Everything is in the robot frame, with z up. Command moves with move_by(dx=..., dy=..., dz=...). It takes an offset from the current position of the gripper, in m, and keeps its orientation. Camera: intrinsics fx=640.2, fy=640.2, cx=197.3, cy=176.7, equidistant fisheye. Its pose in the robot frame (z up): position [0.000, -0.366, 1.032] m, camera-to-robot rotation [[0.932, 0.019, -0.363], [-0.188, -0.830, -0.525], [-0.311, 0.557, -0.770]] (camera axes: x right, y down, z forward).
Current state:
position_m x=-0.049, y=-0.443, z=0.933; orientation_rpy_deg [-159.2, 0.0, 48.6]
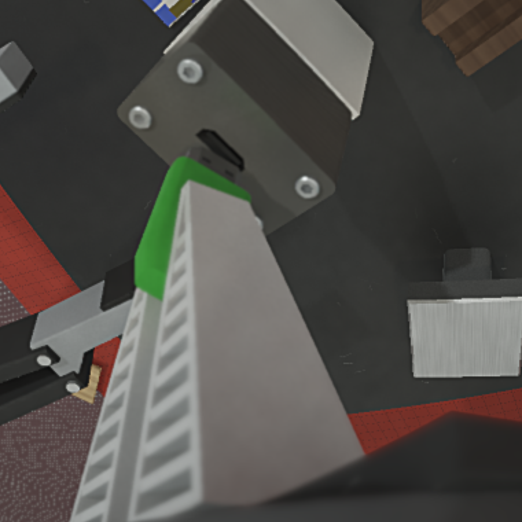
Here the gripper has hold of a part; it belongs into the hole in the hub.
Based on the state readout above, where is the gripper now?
x=-0.049, y=-0.443, z=0.933

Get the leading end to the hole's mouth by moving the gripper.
move_by(dx=0.000, dy=0.001, dz=-0.005)
